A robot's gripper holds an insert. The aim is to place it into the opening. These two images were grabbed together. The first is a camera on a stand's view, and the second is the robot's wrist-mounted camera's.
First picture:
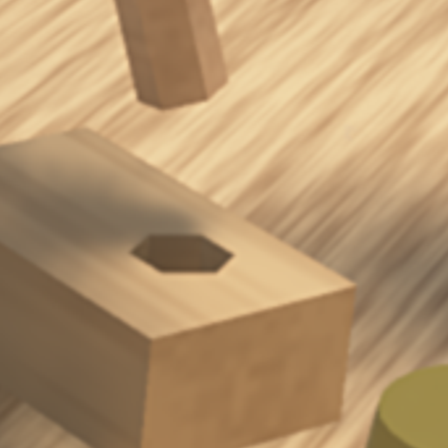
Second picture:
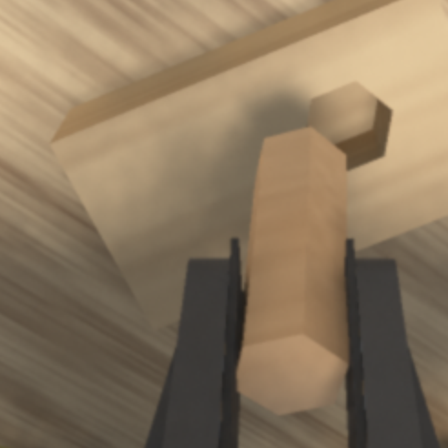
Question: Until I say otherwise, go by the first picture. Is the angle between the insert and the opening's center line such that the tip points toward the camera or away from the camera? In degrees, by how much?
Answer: 0 degrees
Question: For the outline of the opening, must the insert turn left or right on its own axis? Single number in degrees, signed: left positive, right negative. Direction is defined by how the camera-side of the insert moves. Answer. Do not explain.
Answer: -4
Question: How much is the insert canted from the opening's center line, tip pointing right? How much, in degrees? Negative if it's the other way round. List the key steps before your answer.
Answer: Tip at (183, 91)
10 mm back along its center line: (165, 13)
If it were straight, that would be at (190, 12)
The difference has a component of 25.3 px left
At about 8.7 px/mm, that's 25.3 / 8.7 = 2.9 mm
Its back end leans asin(2.9 / 10) = 17° that way, so its tip points right
Answer: 17
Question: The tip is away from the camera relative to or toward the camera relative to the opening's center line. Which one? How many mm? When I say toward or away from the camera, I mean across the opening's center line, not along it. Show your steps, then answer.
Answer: The first picture: tip at (183, 91), opening at (182, 254)
The second picture: tip at (300, 166), opening at (348, 128)
Let g be the gap along the axis, d the offset away from the first picture's camera, and s the offset to the right in the first picture
s ≈ -1.7 mm
In the first picture it looks 18.8 mm out along the axis: 0.91 g + 0.41 d = 18.8
In the second picture it looks -6.6 mm across the axis (right is positive): -0.78 d + 0.62 s = -6.6
Solving: g = 17.5 mm, d = 7.1 mm
Answer: Away, 7.1 mm
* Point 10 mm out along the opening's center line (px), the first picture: (190, 175)
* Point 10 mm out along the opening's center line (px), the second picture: (356, 151)
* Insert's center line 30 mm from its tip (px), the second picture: (291, 353)
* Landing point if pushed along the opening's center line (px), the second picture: (292, 124)
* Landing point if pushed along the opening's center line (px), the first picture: (170, 228)
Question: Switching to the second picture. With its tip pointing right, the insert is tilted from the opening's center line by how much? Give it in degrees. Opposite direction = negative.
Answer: 9
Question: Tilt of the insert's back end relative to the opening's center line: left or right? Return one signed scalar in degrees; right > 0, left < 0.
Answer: -9
